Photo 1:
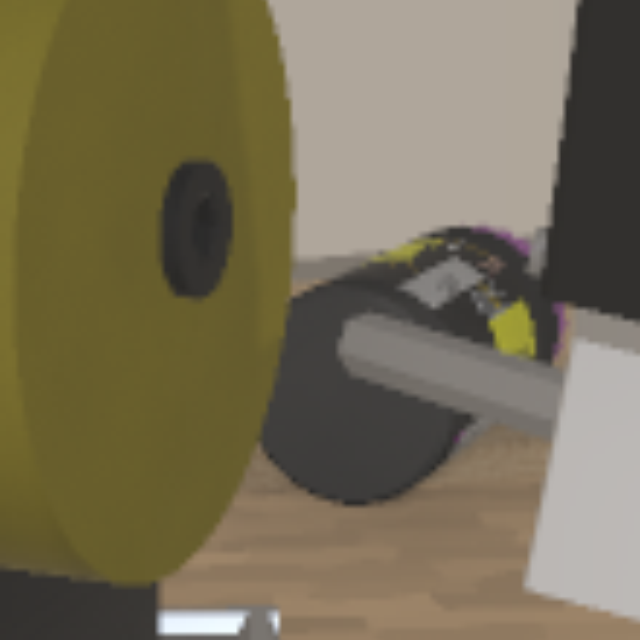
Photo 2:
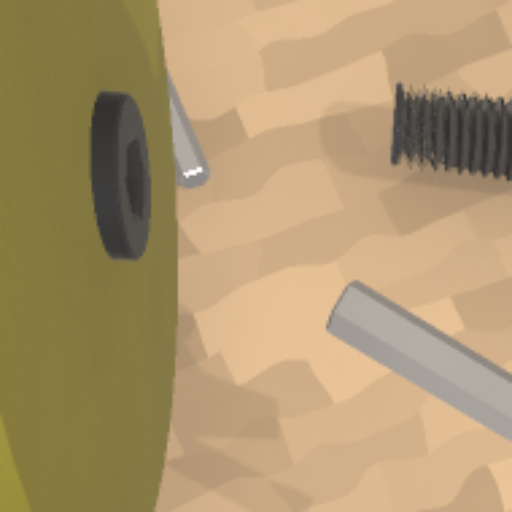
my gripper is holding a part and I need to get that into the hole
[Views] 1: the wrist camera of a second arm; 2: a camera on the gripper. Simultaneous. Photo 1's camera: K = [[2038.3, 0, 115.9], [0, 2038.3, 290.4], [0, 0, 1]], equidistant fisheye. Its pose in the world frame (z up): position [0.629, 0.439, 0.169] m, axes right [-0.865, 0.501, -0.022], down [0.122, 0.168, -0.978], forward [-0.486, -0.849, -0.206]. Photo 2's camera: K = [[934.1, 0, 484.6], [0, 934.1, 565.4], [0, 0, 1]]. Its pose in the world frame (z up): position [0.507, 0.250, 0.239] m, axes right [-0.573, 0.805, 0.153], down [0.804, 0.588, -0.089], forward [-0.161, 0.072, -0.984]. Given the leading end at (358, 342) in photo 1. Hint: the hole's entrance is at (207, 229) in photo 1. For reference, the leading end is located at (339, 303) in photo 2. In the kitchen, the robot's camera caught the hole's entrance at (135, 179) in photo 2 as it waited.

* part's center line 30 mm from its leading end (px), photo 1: (518, 393)
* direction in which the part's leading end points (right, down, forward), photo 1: [-0.60, -0.20, 0.78]
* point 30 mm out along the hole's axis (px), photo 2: (365, 198)
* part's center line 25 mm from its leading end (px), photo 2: (484, 391)
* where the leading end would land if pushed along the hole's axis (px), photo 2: (151, 291)
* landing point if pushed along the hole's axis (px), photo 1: (180, 327)
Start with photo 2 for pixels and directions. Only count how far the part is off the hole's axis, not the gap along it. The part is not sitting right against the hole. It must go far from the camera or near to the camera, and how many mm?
Near to the camera, by 7.3 mm.
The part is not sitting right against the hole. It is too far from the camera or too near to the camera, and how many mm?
Too far from the camera, by 7.3 mm.
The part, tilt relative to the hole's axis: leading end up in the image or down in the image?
up
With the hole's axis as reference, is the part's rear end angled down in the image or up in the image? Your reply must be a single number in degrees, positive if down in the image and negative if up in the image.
27
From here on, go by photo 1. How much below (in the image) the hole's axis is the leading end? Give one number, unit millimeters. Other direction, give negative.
14.4
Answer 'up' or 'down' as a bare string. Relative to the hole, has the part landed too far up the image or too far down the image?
down
